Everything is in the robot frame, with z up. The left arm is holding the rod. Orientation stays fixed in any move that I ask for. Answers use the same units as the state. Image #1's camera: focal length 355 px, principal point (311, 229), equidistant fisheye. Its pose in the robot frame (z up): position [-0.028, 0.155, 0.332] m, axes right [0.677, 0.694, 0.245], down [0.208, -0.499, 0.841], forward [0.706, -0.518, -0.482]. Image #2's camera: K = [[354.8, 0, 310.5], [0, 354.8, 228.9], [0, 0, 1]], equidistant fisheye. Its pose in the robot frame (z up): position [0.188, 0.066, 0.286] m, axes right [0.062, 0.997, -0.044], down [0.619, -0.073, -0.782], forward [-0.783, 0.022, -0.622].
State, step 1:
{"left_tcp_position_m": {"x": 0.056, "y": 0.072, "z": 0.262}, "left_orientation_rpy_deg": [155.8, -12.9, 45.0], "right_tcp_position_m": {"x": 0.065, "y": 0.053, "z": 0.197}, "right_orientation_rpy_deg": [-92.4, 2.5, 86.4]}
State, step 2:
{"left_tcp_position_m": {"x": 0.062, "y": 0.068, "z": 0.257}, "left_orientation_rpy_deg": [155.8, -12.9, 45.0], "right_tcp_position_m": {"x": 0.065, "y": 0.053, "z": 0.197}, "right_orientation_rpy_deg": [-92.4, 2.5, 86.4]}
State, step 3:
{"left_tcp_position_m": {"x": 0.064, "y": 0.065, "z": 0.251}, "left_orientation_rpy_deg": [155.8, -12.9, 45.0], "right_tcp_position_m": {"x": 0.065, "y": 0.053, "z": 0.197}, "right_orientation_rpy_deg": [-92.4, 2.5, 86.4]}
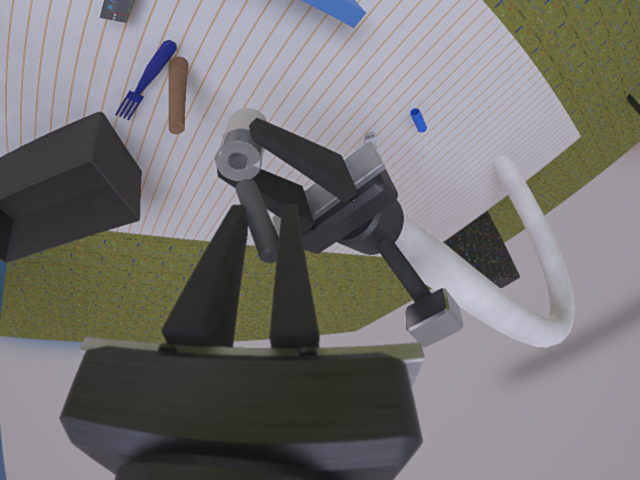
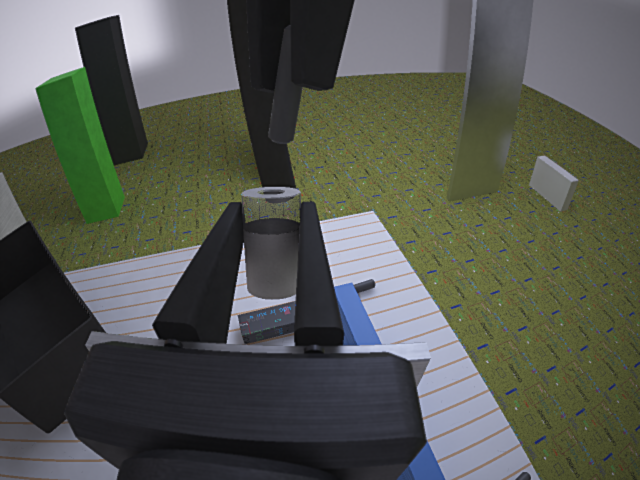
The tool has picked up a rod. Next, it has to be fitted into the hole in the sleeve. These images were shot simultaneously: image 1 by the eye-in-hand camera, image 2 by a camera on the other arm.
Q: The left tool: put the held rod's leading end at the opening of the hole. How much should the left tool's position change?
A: {"x": 0.003, "y": -0.006, "z": -0.021}
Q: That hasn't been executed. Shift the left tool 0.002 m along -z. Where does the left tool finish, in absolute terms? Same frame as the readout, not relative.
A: {"x": 0.064, "y": 0.065, "z": 0.249}
